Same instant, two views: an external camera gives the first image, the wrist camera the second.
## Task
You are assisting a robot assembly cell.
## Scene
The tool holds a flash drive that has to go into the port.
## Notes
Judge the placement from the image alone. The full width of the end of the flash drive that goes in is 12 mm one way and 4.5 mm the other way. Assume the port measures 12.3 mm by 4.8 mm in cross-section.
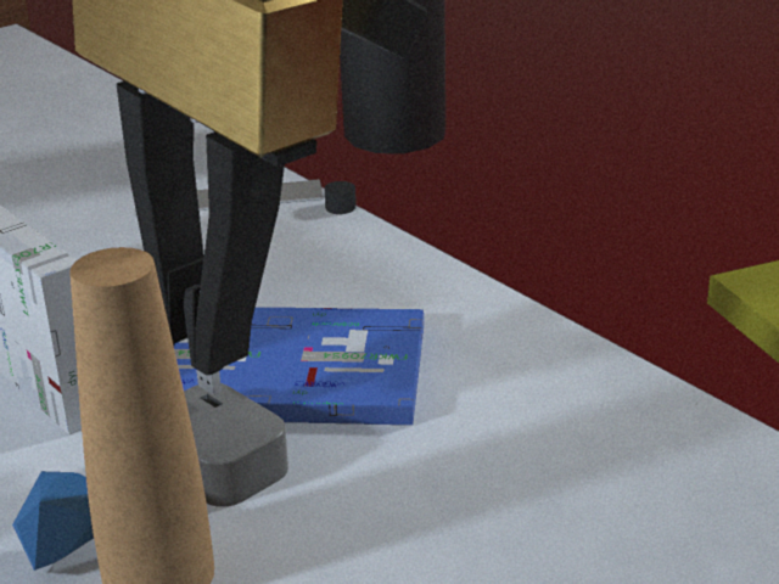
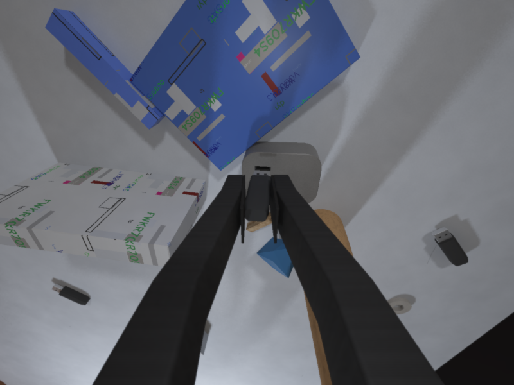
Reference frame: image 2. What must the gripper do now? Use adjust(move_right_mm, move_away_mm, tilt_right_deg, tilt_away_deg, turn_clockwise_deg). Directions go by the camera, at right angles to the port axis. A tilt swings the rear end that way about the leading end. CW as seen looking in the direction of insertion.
adjust(0.0, 0.0, 0, 0, 0)
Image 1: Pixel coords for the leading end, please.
[210, 389]
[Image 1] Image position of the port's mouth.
[211, 400]
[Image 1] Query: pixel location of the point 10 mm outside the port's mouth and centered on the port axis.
[209, 382]
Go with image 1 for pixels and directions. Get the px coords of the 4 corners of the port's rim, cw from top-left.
[199, 397], [207, 393], [223, 403], [215, 408]
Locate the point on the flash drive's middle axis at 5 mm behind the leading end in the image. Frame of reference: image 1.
[208, 379]
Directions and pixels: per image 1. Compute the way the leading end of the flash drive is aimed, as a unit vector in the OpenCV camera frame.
[0.03, 0.87, 0.50]
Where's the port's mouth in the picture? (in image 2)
[262, 169]
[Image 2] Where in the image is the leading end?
[262, 173]
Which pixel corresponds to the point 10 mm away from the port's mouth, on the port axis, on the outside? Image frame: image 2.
[261, 175]
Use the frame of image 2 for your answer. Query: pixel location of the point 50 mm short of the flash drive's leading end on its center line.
[255, 214]
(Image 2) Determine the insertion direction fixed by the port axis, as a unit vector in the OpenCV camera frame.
[0.10, -0.55, 0.83]
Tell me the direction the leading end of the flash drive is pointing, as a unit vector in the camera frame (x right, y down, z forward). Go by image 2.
[0.10, -0.55, 0.83]
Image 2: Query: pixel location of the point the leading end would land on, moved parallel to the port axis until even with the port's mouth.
[262, 169]
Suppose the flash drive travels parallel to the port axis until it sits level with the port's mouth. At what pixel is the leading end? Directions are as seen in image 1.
[211, 400]
